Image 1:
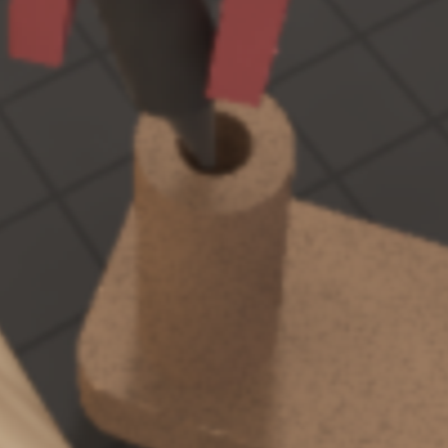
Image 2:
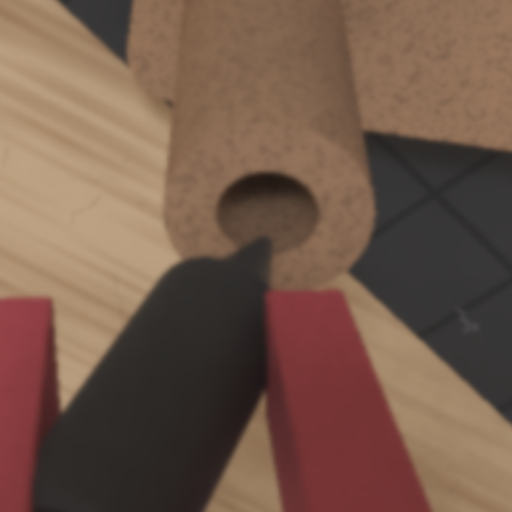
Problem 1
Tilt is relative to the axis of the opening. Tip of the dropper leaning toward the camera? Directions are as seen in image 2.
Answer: No

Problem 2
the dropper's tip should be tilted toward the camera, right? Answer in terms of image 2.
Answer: yes

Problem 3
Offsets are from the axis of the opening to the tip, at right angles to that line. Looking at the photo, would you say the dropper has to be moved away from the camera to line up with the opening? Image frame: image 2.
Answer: No

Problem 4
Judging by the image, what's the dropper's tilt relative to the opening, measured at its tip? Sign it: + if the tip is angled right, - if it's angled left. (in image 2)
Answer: 16°

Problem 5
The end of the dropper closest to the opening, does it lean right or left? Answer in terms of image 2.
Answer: It leans right.
